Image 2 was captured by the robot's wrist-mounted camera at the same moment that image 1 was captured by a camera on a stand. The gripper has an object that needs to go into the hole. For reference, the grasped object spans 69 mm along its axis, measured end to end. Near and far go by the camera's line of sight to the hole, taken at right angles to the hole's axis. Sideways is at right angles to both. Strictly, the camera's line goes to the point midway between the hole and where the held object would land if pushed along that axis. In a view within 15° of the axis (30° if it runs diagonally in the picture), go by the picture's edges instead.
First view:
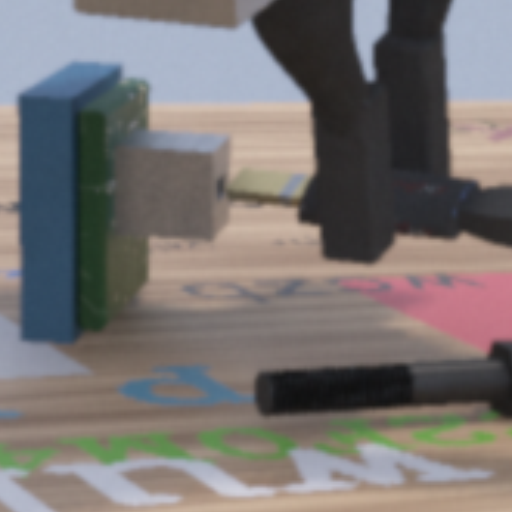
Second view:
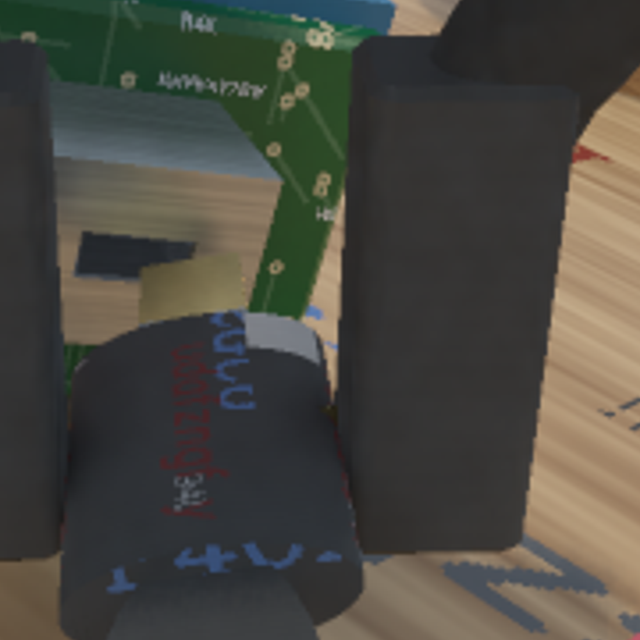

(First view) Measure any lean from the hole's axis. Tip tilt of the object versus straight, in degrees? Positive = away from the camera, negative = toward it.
+16°
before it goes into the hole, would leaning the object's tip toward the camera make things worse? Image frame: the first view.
no
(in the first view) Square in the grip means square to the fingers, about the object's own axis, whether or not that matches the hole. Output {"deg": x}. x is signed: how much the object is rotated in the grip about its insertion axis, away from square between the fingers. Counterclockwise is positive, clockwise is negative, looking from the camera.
{"deg": 9}
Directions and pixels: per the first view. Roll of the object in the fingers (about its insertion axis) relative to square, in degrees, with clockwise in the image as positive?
-9°
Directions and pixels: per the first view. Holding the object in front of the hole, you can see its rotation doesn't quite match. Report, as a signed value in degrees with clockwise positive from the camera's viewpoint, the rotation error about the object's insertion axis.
-22 degrees
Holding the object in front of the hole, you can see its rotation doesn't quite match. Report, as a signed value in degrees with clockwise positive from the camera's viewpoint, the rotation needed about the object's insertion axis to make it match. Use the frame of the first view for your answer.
+22 degrees
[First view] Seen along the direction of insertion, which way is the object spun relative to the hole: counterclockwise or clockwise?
It's spun counterclockwise.
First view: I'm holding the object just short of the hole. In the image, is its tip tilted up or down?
Up
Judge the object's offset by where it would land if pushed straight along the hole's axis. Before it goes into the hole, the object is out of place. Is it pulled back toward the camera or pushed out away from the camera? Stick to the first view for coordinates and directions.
Pushed out
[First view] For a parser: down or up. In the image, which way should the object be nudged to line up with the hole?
down
